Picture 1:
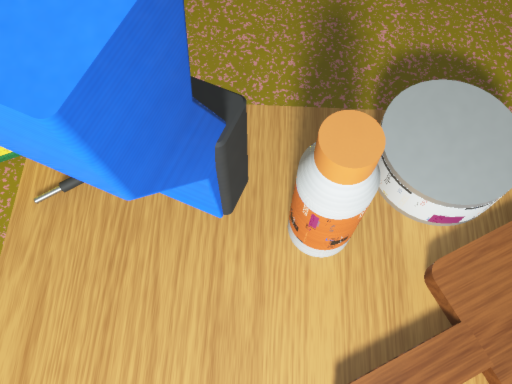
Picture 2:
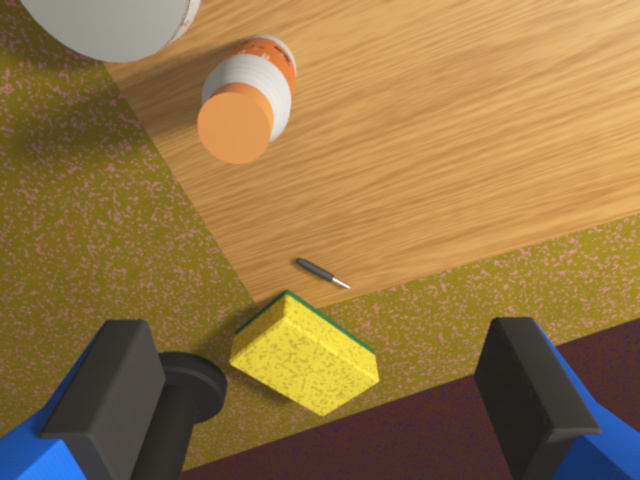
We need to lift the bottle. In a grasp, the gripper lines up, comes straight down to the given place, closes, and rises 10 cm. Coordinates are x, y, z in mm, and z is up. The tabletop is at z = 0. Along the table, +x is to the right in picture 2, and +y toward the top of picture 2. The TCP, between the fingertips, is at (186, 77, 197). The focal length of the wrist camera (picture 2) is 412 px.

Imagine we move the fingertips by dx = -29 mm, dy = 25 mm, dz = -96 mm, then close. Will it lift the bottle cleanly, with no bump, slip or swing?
Yes

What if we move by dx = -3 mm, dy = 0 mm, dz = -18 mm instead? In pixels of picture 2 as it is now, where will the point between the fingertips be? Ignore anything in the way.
(309, 299)

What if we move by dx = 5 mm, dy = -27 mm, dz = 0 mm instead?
(338, 415)

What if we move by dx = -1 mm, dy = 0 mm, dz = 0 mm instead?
(316, 349)
